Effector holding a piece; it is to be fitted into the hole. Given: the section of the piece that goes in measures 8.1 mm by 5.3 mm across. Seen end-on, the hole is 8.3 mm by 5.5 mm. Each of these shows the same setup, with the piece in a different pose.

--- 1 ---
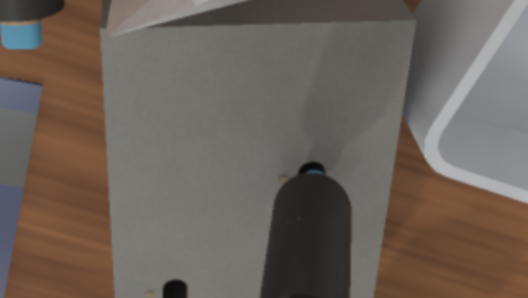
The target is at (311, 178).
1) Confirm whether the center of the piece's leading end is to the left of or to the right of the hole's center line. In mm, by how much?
0.1 mm right
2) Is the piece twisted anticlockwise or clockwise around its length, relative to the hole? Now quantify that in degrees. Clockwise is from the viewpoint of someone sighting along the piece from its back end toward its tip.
0 degrees
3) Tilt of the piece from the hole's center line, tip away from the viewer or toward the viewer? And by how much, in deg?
5 degrees away
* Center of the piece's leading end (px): (314, 186)
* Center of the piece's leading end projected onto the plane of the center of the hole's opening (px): (311, 178)
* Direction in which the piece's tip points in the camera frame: [0.22, -0.49, 0.85]

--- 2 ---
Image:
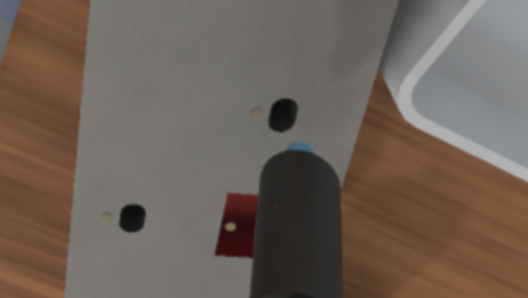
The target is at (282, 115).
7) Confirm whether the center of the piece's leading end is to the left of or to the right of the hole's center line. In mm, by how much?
1.1 mm right
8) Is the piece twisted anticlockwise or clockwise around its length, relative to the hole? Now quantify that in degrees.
24 degrees anticlockwise
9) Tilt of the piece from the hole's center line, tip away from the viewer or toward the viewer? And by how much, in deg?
1 degree toward
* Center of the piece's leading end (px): (300, 157)
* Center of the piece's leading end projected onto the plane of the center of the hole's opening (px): (292, 127)
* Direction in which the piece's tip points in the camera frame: [0.17, -0.60, 0.78]

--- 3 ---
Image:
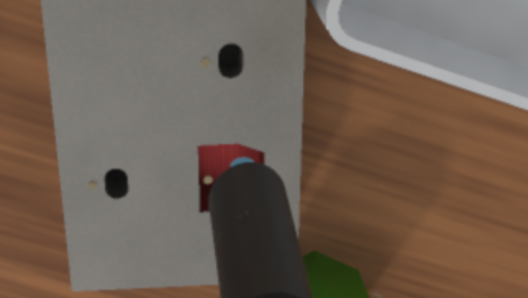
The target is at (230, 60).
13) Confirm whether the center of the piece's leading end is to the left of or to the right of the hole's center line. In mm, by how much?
3.3 mm left
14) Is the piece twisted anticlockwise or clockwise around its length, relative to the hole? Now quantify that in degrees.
1 degree clockwise
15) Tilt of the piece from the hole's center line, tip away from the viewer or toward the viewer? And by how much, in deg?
8 degrees toward
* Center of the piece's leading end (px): (242, 173)
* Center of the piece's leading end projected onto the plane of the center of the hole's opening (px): (227, 110)
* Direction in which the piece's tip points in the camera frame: [-0.02, -0.54, 0.84]

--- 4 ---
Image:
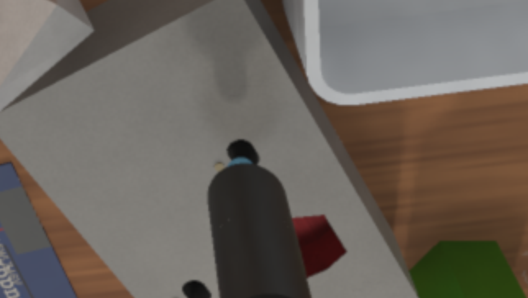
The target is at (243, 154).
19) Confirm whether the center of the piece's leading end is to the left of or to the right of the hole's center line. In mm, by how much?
0.9 mm left
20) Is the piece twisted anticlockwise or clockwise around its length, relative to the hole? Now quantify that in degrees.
7 degrees clockwise
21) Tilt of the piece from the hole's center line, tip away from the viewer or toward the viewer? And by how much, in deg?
0 degrees
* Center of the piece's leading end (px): (242, 173)
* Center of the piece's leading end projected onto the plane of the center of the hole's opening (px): (237, 147)
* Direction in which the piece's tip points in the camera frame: [-0.02, -0.54, 0.84]
